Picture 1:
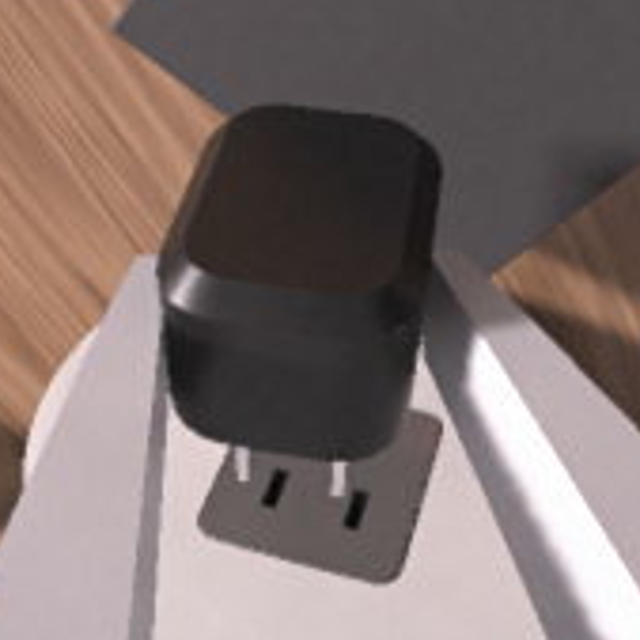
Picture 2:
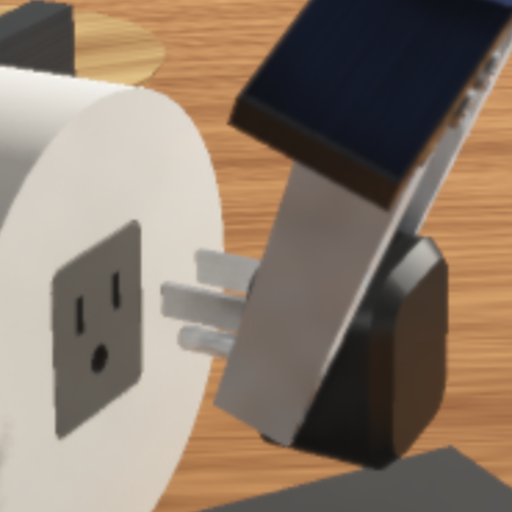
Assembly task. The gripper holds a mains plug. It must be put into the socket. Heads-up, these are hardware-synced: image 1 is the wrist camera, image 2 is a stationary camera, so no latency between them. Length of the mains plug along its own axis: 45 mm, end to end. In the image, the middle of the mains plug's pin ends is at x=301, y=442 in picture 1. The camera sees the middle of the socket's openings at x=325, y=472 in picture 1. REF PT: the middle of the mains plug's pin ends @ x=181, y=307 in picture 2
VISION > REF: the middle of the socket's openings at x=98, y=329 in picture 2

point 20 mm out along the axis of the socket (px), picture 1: x=331, y=391
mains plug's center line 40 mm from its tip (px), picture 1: x=307, y=226
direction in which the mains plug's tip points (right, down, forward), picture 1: [0.01, 0.79, 0.62]
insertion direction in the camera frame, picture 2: [-0.83, -0.23, 0.51]
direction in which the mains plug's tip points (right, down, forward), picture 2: [-0.84, -0.23, 0.50]
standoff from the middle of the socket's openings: 16.0 mm
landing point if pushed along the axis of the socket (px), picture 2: x=103, y=290
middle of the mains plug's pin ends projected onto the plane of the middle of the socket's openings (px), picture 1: x=299, y=504
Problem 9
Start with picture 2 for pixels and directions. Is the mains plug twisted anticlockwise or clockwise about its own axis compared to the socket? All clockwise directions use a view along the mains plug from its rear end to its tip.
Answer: anticlockwise
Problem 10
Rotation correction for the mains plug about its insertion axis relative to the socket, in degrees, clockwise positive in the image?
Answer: +7
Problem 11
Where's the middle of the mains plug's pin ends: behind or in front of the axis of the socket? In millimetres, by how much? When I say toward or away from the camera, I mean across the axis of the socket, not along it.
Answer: in front, 1.3 mm
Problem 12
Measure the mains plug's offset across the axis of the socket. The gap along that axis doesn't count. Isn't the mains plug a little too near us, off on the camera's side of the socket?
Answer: Yes
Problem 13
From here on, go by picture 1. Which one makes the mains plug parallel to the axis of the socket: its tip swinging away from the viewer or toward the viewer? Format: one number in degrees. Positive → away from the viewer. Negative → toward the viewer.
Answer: 1
